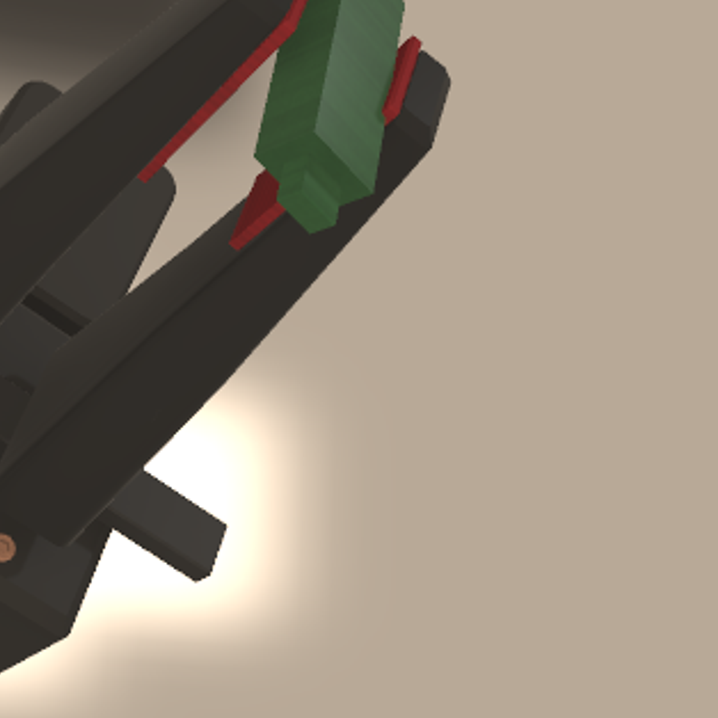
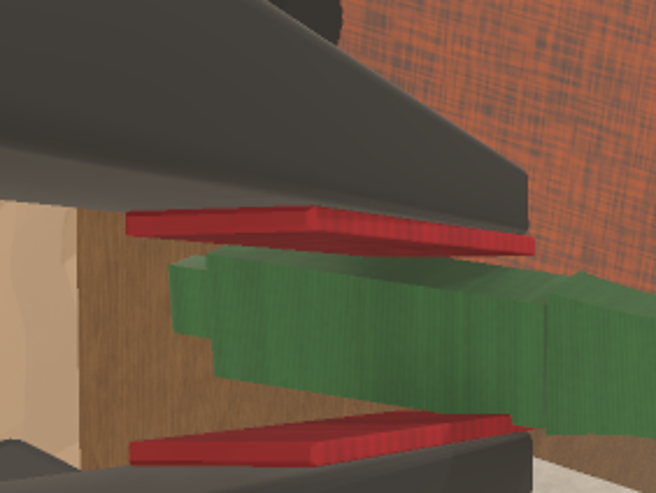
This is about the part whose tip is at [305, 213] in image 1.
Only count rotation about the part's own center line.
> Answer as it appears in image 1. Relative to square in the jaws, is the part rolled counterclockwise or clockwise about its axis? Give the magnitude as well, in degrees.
18 degrees clockwise

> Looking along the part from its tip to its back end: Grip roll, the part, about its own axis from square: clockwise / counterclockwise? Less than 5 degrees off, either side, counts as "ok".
Clockwise

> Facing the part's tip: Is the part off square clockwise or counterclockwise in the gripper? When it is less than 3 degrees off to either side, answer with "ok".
Clockwise

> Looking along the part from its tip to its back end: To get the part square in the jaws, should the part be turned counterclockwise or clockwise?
Counterclockwise
